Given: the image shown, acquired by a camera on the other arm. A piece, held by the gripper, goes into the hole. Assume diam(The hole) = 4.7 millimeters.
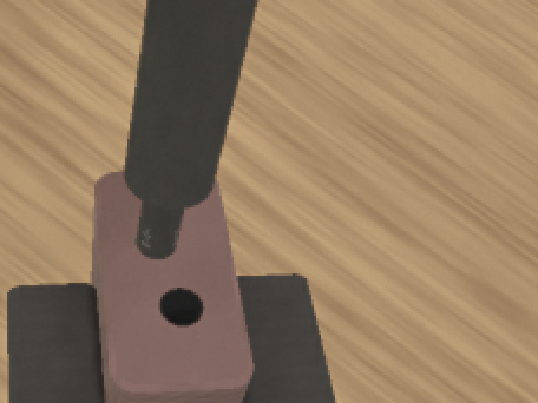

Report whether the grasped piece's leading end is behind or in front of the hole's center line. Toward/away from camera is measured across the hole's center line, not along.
behind
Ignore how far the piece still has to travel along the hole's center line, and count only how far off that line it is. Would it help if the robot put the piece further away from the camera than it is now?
No
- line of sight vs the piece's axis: 41°
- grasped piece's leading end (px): (155, 244)
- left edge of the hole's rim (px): (159, 302)
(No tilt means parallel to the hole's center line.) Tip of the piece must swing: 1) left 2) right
2
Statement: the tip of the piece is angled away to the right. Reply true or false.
false
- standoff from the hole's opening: 7.9 mm
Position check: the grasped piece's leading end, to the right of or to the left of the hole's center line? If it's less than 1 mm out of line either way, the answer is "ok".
left
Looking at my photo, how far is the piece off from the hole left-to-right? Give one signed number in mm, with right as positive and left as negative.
-3.6 mm
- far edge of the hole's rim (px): (184, 288)
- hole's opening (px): (181, 306)
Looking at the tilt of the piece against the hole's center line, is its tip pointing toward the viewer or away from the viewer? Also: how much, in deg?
toward, 7°
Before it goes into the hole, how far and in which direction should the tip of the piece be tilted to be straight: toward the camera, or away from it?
7° away from the camera
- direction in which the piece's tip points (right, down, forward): [-0.05, 0.69, 0.72]
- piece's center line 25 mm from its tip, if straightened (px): (179, 67)
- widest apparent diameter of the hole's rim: 45 px
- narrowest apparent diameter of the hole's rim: 38 px
